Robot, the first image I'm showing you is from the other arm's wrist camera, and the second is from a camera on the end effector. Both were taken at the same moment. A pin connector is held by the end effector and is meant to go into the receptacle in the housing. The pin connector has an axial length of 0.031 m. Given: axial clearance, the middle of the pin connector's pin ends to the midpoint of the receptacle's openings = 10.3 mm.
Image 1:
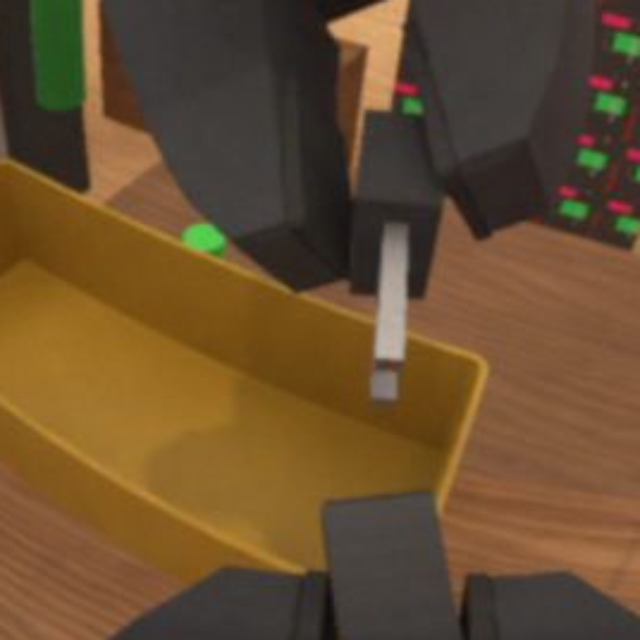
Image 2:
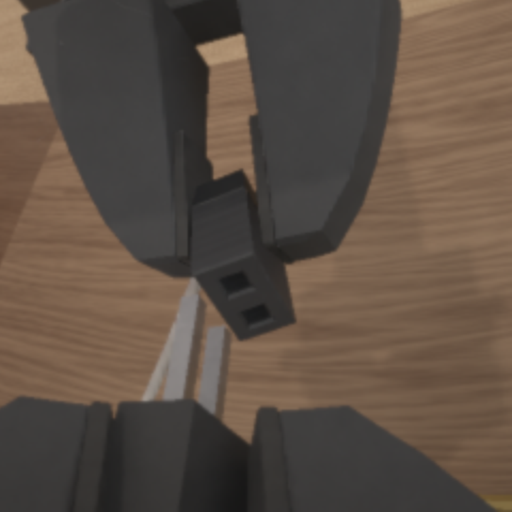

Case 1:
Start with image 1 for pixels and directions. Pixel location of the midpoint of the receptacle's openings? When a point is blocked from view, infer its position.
(370, 507)

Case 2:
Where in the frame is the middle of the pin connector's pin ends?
(385, 385)

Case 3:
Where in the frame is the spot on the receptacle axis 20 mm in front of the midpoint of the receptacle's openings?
(346, 333)

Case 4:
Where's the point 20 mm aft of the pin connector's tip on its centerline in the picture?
(393, 227)

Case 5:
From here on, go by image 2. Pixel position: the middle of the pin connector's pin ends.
(207, 316)

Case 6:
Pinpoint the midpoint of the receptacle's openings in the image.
(246, 301)

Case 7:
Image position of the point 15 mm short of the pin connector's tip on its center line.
(192, 420)

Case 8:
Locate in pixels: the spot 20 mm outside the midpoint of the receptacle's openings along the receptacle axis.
(256, 406)

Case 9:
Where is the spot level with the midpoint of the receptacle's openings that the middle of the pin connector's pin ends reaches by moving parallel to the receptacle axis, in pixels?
(206, 266)

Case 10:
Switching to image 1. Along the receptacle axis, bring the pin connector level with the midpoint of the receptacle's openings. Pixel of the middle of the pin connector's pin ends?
(402, 490)

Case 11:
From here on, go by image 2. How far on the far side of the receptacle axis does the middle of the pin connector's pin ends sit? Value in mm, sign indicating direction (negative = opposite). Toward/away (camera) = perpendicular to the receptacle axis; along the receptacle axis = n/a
-8

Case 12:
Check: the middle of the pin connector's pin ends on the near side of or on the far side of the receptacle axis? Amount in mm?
8 mm to the near side

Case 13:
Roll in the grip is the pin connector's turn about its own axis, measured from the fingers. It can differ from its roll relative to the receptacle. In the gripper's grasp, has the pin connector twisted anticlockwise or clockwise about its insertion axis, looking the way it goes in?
Anticlockwise

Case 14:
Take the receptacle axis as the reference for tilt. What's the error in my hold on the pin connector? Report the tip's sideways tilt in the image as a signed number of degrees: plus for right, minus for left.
7.8°

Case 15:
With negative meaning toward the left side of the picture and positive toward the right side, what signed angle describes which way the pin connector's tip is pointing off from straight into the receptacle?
+7.8°

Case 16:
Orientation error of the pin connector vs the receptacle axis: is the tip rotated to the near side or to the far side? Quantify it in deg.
11.7° to the near side

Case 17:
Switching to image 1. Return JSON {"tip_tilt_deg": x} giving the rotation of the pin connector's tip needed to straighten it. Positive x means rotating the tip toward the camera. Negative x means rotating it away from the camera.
{"tip_tilt_deg": -9.3}

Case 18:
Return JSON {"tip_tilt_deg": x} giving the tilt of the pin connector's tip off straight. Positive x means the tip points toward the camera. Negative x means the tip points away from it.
{"tip_tilt_deg": 9.3}

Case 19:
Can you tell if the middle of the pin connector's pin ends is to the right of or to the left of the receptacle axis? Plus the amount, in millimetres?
3 mm right

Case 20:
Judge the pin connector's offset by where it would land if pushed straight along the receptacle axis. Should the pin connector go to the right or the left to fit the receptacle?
It should go to the left.
